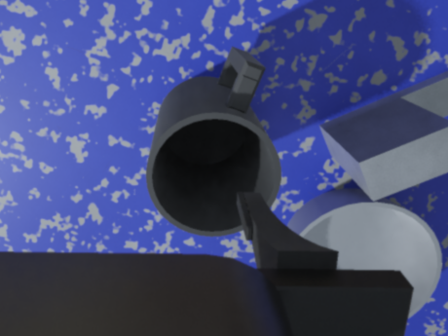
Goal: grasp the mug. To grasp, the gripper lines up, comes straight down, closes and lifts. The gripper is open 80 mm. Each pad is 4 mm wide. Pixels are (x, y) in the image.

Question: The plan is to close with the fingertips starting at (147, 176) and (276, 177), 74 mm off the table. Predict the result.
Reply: It's held firmly, and lifts cleanly.
